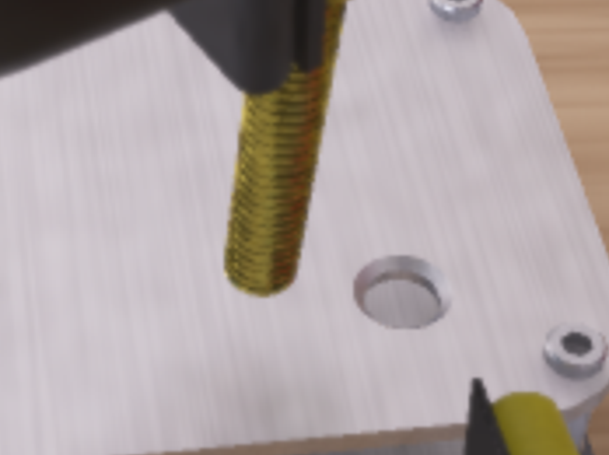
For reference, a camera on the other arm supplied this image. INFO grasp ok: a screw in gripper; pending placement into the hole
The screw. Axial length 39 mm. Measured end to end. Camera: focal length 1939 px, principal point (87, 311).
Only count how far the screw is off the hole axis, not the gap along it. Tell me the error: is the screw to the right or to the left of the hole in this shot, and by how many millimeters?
To the left, 11 millimeters
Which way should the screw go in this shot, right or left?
It should go right.
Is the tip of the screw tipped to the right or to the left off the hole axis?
Left
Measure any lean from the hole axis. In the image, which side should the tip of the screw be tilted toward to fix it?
Right
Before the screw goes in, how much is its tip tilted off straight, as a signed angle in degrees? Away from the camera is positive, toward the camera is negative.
+5°
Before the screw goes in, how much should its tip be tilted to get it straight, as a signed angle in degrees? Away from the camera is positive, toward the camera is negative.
-5°
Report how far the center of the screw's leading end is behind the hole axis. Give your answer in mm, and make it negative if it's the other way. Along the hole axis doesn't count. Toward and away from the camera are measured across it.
-6
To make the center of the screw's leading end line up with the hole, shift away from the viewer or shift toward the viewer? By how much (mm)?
6 mm away
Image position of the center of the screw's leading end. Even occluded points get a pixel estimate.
(260, 268)
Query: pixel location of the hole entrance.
(402, 291)
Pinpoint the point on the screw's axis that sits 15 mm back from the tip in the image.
(279, 143)
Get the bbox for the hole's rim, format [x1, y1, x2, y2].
[363, 263, 441, 321]
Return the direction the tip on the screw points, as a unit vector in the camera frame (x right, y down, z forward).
[-0.02, 0.57, 0.82]
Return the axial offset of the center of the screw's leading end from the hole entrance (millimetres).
8
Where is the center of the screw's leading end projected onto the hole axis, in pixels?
(411, 226)
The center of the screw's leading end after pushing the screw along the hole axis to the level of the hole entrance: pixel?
(256, 332)
